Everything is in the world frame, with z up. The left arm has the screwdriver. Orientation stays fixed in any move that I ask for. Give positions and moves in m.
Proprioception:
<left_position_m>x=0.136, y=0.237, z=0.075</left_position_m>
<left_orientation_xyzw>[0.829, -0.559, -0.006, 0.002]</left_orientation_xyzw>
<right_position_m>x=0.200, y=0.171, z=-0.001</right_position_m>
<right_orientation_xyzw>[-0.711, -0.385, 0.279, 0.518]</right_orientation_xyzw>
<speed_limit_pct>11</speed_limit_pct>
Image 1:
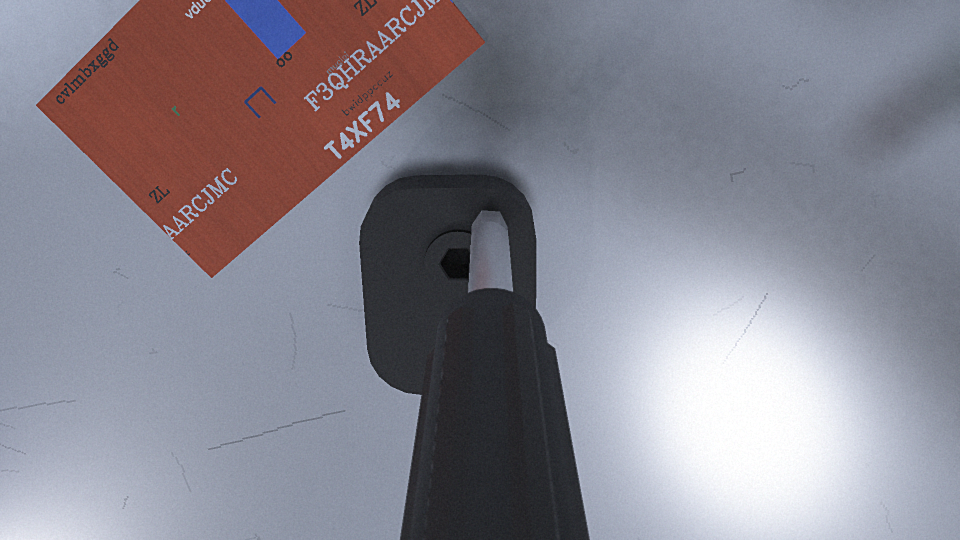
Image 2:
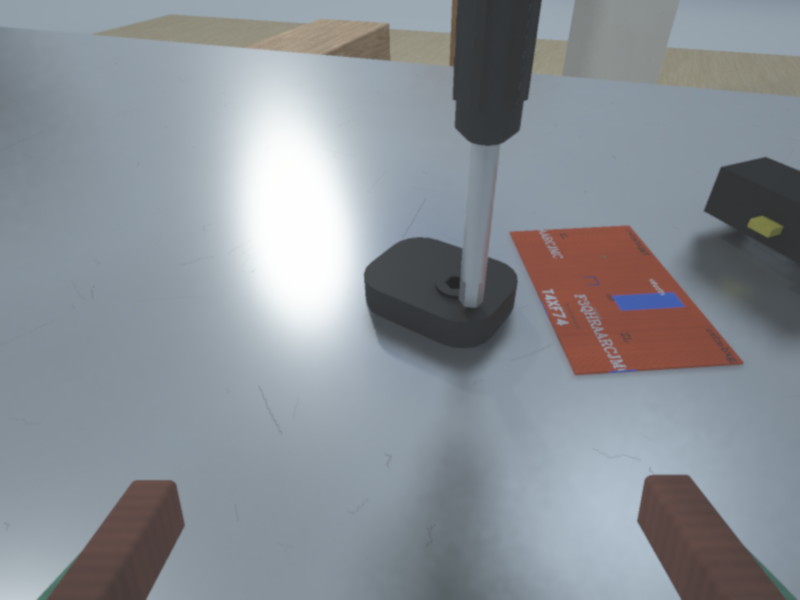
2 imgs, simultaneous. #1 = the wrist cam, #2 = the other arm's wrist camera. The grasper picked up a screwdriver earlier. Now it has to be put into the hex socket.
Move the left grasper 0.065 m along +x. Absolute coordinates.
x=0.201, y=0.237, z=0.075
